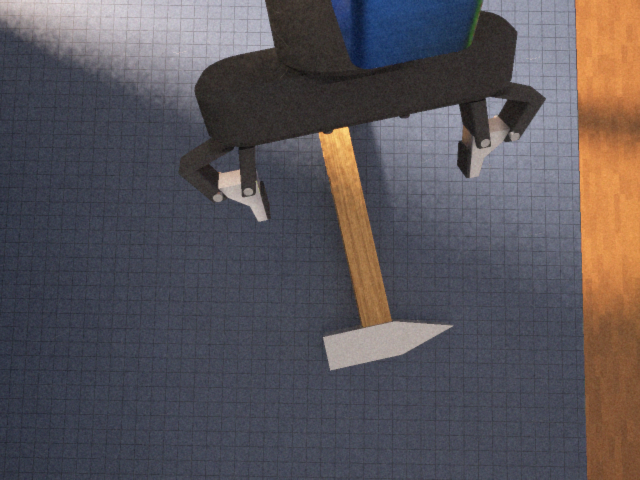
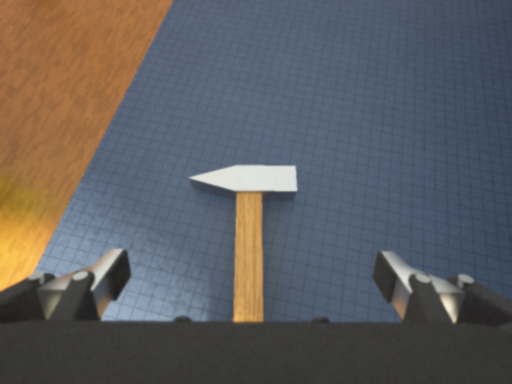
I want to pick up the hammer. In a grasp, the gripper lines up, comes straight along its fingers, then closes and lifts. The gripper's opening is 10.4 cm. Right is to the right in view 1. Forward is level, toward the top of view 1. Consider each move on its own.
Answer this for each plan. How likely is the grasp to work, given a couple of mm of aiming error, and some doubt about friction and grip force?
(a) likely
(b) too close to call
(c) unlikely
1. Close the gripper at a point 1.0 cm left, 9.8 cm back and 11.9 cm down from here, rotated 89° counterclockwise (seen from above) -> b
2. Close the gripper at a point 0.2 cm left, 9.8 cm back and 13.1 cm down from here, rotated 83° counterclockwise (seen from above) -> a
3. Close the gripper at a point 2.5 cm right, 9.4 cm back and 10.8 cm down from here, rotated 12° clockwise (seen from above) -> c
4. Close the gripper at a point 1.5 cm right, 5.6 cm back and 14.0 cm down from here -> a
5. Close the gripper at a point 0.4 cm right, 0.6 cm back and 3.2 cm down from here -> c
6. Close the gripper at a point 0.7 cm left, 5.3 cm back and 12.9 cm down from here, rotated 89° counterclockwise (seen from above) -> c
